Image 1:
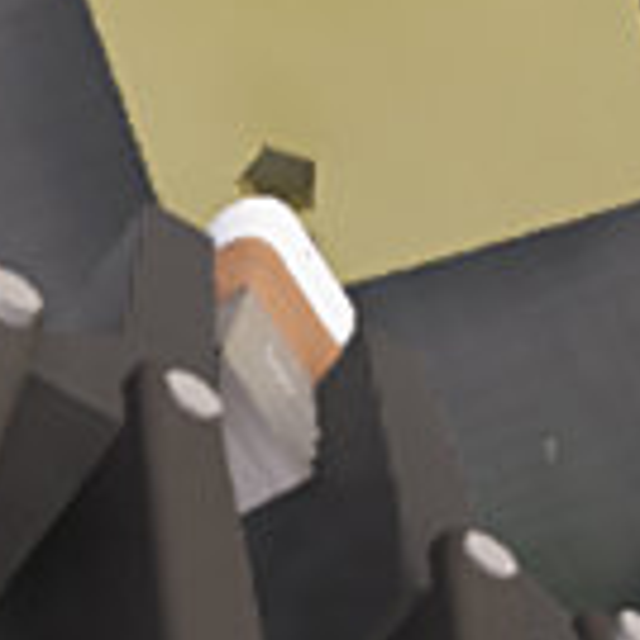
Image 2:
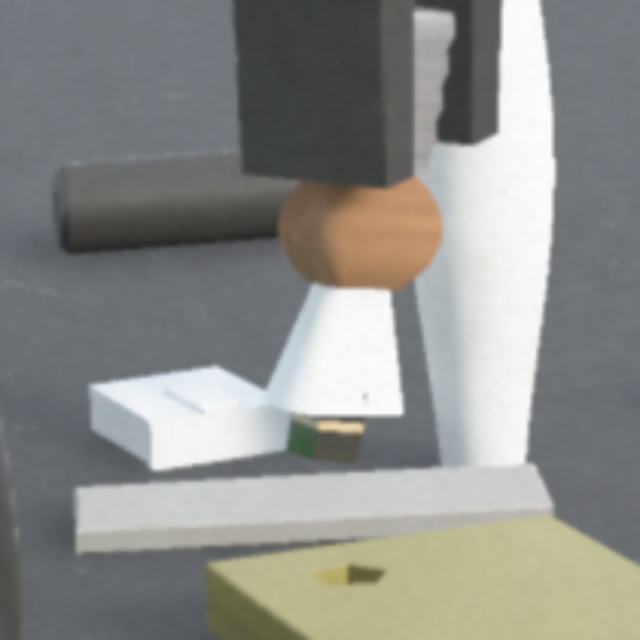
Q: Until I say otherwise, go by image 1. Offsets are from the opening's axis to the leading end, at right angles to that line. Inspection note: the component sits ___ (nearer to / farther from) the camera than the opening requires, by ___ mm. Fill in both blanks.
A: Farther from, 3 mm
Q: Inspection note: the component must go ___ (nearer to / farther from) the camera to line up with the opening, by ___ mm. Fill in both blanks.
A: Nearer to, 3 mm
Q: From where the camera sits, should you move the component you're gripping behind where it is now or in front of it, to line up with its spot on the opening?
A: In front
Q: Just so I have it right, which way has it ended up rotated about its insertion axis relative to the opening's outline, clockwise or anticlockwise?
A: Anticlockwise
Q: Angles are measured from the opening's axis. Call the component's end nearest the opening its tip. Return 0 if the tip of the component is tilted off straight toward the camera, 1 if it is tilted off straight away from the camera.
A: 1
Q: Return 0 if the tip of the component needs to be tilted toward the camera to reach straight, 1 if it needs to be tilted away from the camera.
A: 0
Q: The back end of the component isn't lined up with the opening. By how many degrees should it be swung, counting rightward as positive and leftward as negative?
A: +4°
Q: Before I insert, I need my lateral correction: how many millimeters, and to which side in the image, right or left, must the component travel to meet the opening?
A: 1 mm, left
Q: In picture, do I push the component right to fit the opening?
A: No
